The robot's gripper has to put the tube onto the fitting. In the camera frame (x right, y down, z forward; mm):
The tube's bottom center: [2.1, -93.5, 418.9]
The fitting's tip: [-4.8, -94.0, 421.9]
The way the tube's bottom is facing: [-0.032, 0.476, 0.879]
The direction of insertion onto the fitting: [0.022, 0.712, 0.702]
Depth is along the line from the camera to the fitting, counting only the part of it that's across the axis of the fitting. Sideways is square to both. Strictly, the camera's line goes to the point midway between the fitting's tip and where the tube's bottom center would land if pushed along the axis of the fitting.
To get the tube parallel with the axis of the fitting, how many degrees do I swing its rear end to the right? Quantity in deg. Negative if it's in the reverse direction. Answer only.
-3

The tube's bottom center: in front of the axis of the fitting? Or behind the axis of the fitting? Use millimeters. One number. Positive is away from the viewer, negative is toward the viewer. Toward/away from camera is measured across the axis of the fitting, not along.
-2.6

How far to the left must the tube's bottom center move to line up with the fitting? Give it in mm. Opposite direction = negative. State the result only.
6.9

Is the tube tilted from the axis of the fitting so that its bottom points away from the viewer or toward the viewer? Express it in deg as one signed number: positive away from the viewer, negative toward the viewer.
17
